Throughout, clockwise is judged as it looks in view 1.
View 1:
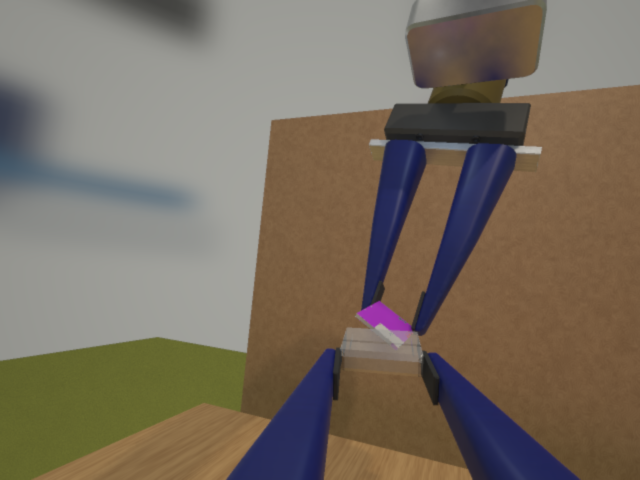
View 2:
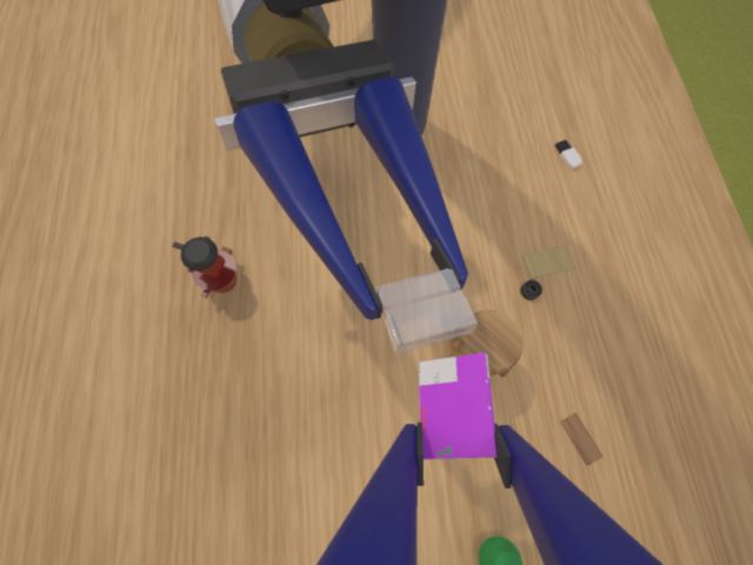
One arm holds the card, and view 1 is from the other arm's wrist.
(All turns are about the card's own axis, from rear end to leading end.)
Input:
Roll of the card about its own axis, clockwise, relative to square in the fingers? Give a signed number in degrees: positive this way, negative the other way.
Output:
23.8
